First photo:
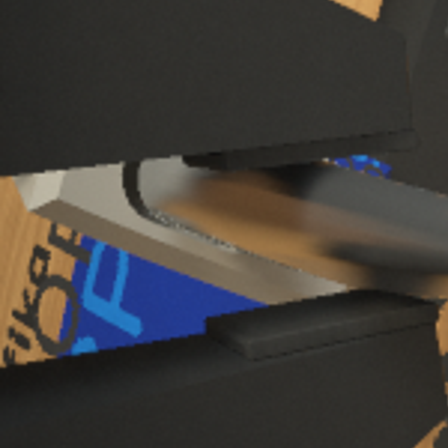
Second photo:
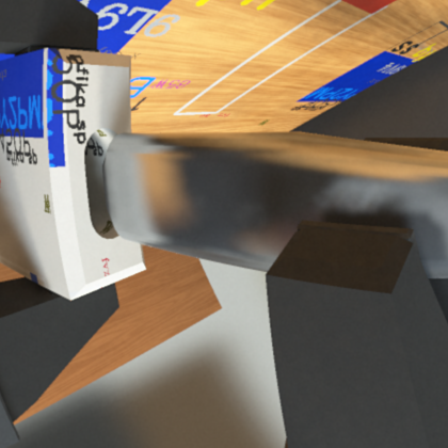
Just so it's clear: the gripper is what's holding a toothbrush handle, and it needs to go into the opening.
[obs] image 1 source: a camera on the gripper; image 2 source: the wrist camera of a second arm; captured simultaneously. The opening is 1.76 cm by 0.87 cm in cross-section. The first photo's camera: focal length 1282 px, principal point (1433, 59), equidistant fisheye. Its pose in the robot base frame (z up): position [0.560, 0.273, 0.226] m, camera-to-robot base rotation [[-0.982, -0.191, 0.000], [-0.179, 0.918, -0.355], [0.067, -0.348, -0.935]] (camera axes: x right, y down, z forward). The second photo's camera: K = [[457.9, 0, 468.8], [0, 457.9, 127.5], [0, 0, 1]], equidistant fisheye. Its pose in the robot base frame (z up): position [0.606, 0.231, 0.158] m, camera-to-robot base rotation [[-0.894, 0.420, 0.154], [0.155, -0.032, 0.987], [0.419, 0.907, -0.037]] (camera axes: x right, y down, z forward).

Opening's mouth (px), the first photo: (200, 192)
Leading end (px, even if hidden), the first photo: (204, 195)
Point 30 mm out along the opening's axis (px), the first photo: (271, 235)
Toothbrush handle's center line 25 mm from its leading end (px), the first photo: (273, 210)
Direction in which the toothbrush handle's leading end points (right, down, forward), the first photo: [-0.93, 0.03, 0.36]
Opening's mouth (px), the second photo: (107, 184)
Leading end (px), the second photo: (115, 185)
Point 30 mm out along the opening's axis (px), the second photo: (248, 201)
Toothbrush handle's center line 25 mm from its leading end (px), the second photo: (221, 199)
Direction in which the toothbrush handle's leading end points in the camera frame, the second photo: [-0.97, 0.01, 0.23]
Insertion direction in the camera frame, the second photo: [-0.99, -0.01, 0.16]
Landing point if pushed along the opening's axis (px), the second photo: (107, 184)
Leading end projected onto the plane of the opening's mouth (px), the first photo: (199, 193)
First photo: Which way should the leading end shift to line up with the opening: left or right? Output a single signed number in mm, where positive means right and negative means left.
0.0
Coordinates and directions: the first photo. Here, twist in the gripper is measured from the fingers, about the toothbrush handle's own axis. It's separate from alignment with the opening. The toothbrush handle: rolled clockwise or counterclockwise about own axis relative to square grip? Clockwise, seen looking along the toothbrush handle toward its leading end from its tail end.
Clockwise
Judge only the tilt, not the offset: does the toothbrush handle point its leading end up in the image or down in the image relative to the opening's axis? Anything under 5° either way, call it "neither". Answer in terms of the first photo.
neither
